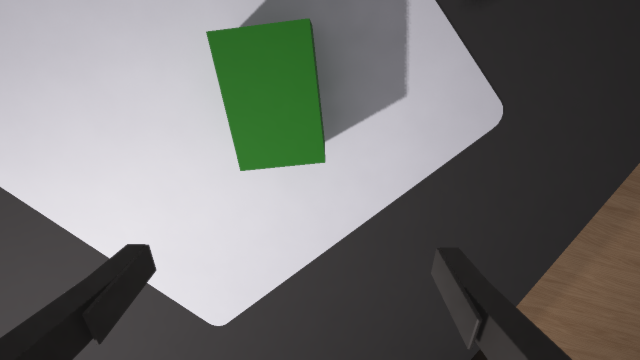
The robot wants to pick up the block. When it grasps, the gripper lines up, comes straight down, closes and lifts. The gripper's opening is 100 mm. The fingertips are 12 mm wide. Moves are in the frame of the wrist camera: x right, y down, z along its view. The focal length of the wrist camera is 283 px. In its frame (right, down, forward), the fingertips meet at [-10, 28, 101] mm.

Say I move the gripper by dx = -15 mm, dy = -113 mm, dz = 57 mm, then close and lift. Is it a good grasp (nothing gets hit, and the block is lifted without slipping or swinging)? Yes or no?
Yes

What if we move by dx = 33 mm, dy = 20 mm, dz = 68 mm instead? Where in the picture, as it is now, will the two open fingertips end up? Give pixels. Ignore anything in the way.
[275, 258] and [443, 260]
